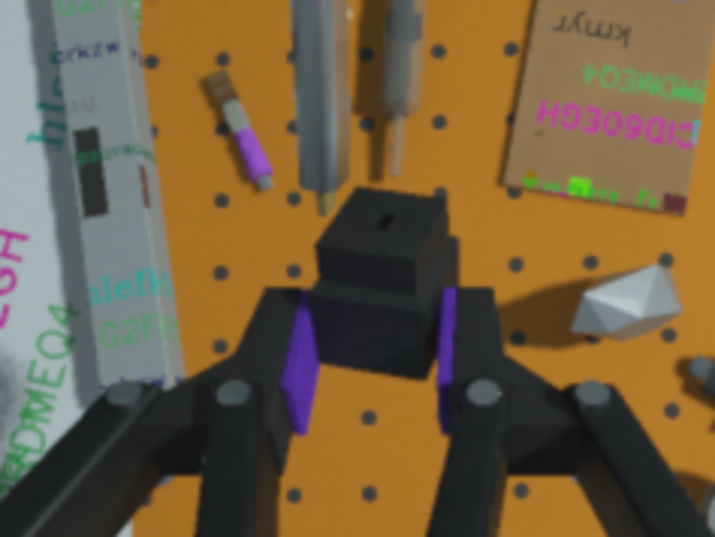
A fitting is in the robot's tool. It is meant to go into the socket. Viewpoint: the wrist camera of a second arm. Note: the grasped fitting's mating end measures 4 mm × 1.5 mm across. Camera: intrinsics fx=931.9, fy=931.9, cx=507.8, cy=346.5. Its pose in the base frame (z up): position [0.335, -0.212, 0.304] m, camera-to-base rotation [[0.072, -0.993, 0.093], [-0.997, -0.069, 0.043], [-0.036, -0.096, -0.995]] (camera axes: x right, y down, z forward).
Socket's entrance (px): x=383, y=220
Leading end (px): x=326, y=212
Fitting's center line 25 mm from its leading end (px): x=320, y=48
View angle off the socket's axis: 58 deg
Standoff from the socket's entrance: 1.5 mm
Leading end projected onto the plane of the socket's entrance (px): x=327, y=221
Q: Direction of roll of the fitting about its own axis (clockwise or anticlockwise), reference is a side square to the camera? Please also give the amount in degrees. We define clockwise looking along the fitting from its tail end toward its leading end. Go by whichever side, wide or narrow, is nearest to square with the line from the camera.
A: Unclear from this view: somewhere between 63 deg clockwise and 12 deg clockwise. I'd look again from closer, or from another side.
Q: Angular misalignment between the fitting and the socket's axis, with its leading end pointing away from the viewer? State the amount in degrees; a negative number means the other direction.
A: -4
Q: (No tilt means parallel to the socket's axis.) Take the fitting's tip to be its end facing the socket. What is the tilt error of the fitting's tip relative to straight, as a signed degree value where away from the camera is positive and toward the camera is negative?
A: -4°
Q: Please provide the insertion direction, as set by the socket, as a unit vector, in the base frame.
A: [-0.71, 0.00, -0.70]
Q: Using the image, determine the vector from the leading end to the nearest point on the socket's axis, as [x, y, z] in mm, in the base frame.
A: [0.8, -8.6, -0.9]
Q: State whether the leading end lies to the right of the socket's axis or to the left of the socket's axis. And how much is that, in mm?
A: Left, 8.6 mm
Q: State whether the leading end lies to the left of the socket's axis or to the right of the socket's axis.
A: Left
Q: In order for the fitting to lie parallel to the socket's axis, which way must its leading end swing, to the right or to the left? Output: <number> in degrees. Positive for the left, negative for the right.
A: -4
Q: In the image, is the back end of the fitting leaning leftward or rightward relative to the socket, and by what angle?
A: Rightward, 4°
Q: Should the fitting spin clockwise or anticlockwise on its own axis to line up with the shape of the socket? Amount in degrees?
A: Can't tell exactly from this view: probably between 17 deg clockwise and 34 deg anticlockwise. I'd look again from closer, or from another side.
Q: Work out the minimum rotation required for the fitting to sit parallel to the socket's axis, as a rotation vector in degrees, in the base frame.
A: [-2, -5, 2]
